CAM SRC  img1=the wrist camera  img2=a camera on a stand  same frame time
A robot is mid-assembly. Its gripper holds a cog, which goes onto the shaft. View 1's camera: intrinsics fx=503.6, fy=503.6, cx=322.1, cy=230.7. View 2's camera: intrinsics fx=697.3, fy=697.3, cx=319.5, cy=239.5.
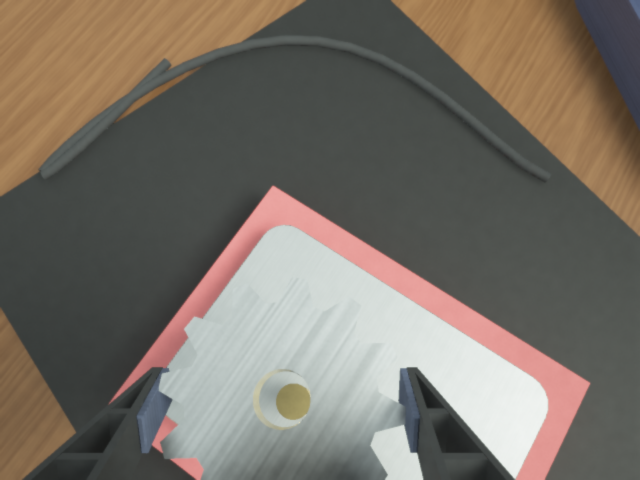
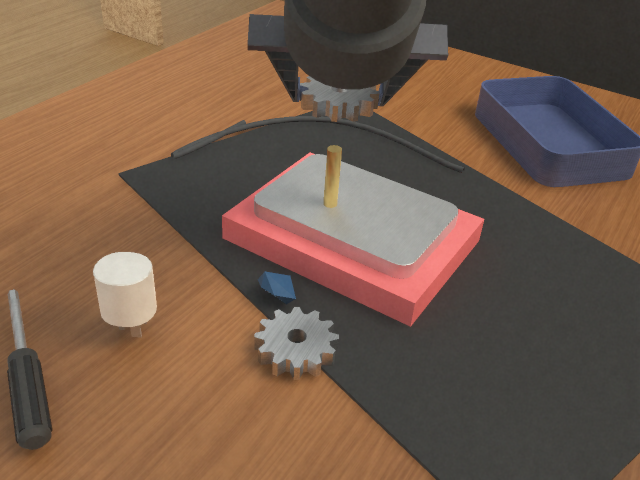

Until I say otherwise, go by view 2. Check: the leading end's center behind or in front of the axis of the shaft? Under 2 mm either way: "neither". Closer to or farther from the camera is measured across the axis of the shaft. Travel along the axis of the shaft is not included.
neither
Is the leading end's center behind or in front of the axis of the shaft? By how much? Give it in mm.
0.8 mm behind
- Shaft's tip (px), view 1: (293, 401)
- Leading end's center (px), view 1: (285, 398)
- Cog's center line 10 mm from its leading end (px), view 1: (282, 398)
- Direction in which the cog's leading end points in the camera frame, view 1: [0.00, 0.32, 0.95]
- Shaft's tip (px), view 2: (334, 148)
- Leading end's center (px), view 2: (338, 103)
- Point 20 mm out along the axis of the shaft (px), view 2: (336, 123)
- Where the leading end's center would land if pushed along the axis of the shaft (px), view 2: (334, 148)
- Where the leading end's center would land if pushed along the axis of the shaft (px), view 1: (293, 398)
